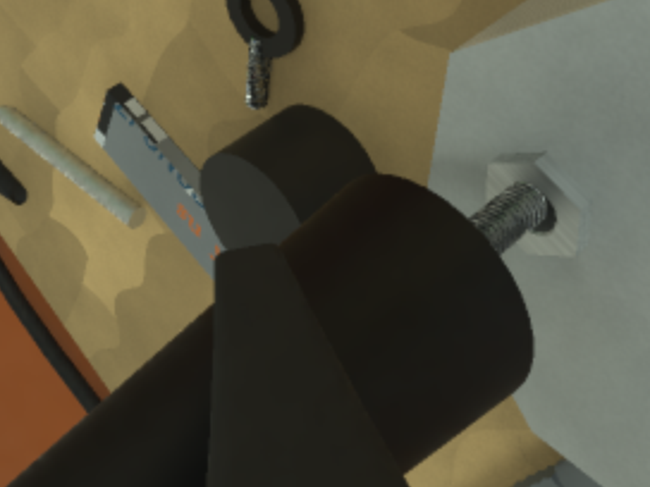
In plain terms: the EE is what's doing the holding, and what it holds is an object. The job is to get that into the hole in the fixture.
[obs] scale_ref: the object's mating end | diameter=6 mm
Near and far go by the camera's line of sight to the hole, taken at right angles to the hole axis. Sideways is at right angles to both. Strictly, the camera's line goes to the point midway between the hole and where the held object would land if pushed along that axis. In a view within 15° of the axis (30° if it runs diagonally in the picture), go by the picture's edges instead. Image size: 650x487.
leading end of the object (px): (528, 200)
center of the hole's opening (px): (530, 209)
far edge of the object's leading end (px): (518, 209)
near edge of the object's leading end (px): (540, 190)
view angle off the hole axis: 48 degrees
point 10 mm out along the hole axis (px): (487, 248)
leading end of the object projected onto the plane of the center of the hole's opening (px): (529, 199)
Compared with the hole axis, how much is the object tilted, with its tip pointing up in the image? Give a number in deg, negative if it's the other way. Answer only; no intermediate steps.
-1
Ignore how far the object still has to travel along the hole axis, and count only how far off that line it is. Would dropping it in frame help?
Yes
